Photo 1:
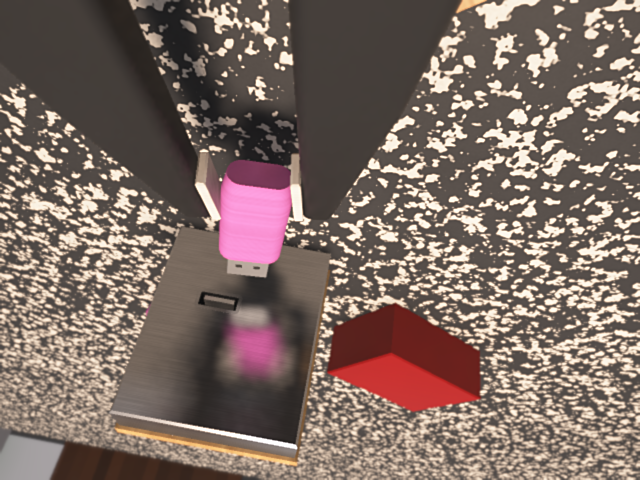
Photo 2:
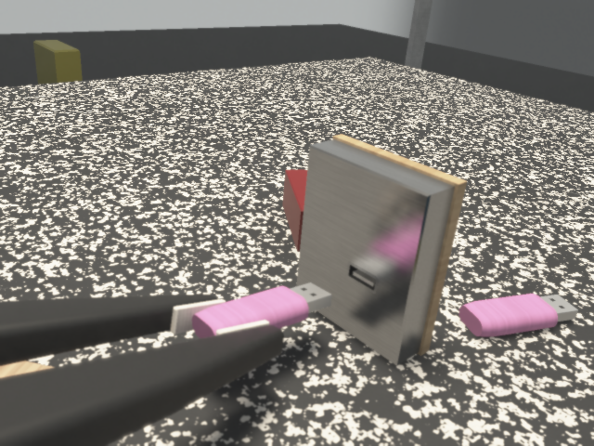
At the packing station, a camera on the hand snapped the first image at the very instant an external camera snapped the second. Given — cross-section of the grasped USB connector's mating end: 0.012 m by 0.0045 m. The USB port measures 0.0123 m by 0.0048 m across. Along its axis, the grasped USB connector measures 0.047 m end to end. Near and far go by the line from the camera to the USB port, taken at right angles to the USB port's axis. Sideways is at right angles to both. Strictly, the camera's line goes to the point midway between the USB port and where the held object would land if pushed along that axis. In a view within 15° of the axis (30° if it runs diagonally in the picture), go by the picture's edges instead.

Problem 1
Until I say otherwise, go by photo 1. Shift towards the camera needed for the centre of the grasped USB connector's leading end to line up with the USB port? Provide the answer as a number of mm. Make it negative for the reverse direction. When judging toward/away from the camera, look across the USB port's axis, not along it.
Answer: 3.8
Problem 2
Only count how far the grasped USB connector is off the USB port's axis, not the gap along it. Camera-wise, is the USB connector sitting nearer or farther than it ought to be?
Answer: farther
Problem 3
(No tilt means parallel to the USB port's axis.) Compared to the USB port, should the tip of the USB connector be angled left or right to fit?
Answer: Right.
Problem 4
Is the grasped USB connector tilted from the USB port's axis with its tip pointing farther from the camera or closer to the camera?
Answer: farther
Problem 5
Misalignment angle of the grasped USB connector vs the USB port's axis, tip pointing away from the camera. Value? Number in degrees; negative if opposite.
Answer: 4
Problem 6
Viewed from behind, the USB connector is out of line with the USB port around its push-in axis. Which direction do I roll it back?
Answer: Clockwise
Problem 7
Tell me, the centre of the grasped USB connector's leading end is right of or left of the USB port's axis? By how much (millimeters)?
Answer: right, 9.7 mm
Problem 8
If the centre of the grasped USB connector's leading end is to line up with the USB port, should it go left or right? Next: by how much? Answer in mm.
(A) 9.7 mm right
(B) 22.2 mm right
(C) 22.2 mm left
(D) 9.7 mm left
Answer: D
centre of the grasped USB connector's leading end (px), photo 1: (247, 269)
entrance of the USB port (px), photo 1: (218, 301)
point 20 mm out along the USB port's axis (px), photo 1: (213, 269)
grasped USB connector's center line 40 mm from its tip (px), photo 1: (257, 192)
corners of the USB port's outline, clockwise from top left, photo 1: (201, 291), (239, 298), (235, 311), (197, 304)
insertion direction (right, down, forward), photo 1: [-0.09, 0.56, 0.83]
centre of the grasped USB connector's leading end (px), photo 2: (320, 293)
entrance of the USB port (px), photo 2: (361, 277)
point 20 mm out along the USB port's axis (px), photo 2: (321, 295)
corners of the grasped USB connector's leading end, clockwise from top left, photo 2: (310, 282), (332, 294), (331, 305), (310, 293)
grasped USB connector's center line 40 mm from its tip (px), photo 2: (223, 324)
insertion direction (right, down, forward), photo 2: [0.75, -0.24, 0.62]
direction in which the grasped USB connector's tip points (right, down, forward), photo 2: [0.81, -0.17, 0.57]
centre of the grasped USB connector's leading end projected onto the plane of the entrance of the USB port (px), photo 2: (343, 283)
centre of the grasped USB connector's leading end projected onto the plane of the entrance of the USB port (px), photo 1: (248, 287)
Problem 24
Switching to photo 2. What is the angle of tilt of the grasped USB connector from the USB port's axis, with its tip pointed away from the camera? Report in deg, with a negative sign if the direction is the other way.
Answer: -3
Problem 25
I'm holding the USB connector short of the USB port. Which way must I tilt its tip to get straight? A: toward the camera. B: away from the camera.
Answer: B
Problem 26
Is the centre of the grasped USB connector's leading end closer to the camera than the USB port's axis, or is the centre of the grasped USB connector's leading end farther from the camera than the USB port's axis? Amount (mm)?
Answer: farther, 10.4 mm
